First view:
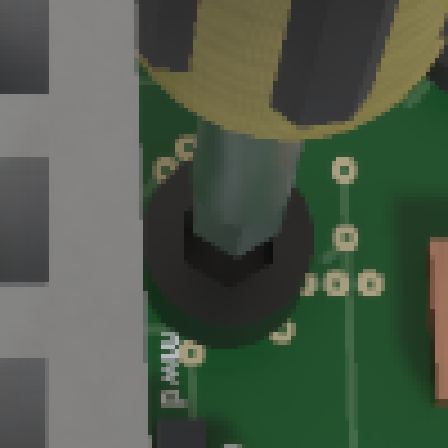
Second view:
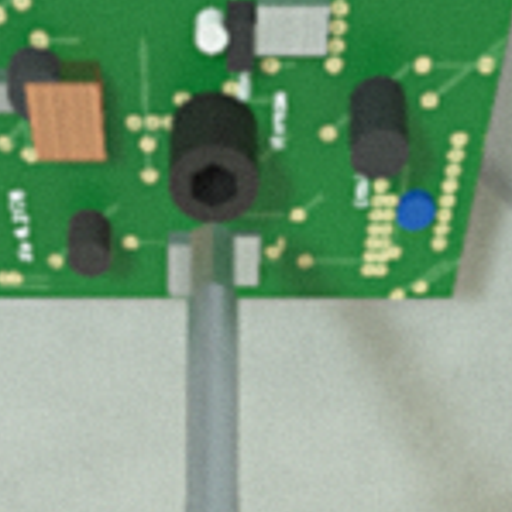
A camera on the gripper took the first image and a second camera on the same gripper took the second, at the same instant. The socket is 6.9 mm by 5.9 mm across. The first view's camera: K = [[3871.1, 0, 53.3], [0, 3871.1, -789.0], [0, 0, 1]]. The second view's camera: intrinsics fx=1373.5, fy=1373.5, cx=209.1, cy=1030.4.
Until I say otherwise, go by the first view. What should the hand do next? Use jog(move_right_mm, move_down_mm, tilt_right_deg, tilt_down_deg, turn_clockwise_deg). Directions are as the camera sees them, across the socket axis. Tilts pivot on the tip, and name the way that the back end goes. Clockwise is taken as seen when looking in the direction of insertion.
jog(-0.1, 0.0, 0, 0, 0)
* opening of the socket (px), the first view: (228, 237)
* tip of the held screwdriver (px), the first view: (235, 208)
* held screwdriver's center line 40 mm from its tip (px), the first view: (266, 53)
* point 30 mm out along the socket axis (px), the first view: (248, 133)
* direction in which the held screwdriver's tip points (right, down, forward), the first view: [0.00, 0.45, 0.89]
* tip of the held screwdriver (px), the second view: (212, 240)
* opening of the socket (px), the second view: (213, 185)
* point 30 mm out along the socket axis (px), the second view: (213, 379)
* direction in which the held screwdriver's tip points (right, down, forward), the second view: [0.00, -0.96, 0.27]
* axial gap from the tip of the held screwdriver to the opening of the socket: 9 mm
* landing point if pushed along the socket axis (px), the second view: (213, 186)
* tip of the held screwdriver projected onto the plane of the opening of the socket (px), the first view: (229, 237)
